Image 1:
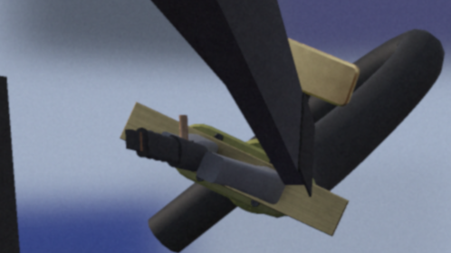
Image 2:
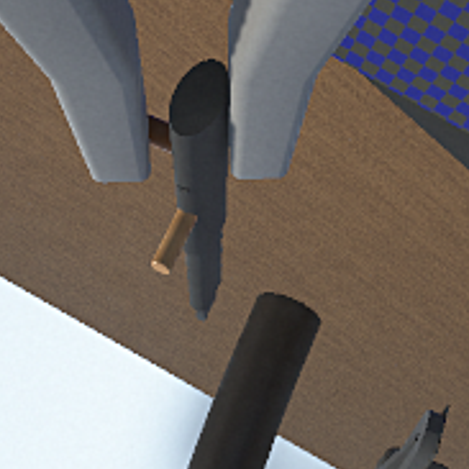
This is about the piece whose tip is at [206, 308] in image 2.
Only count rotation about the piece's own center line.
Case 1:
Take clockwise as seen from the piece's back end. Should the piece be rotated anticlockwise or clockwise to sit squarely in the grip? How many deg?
anticlockwise, 26.8 degrees
